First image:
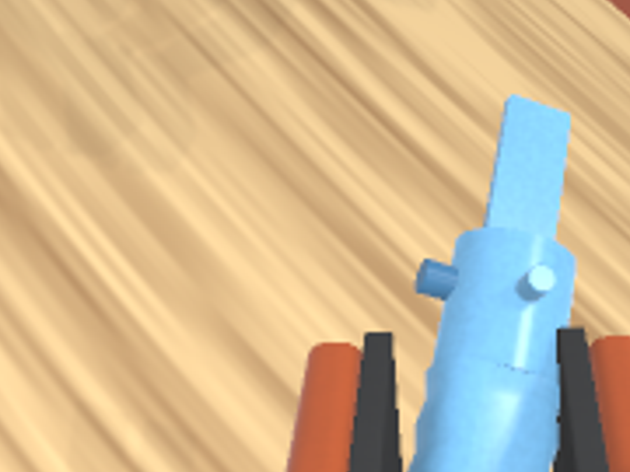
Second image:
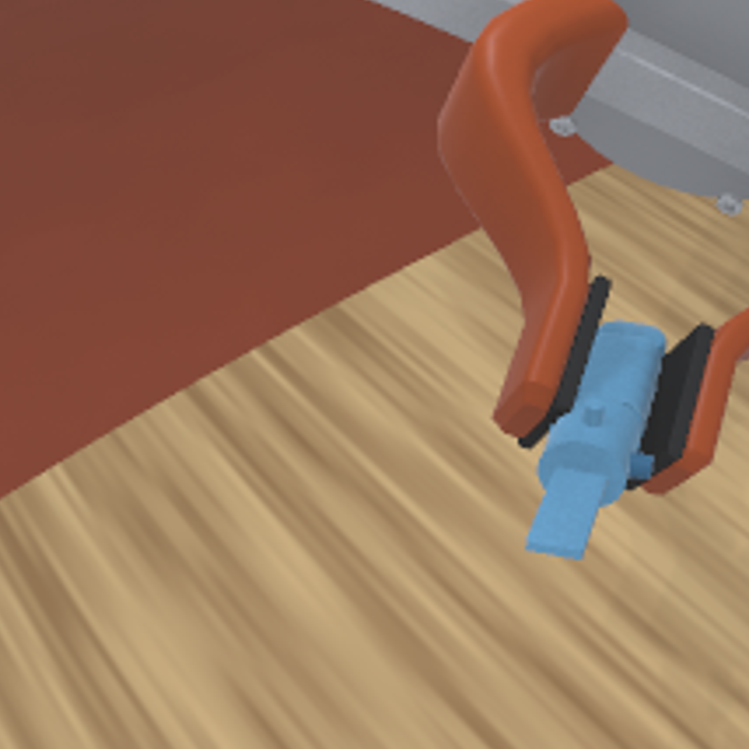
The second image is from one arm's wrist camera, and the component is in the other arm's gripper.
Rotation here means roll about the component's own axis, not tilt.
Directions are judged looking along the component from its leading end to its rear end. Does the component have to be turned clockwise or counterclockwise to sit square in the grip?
clockwise
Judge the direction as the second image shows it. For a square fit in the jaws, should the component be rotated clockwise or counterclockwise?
clockwise
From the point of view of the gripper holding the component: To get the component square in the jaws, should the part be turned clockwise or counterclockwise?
counterclockwise
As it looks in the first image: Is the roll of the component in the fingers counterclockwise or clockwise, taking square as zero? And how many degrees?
clockwise, 22°
